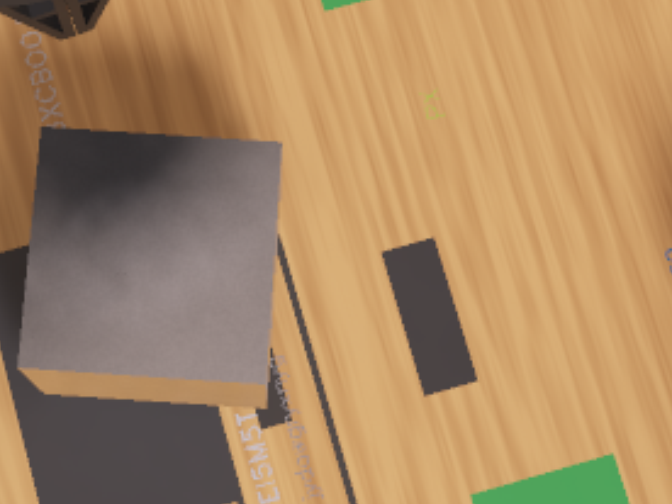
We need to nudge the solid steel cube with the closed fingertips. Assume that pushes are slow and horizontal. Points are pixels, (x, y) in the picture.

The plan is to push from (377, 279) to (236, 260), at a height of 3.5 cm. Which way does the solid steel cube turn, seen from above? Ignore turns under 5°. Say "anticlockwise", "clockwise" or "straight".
straight
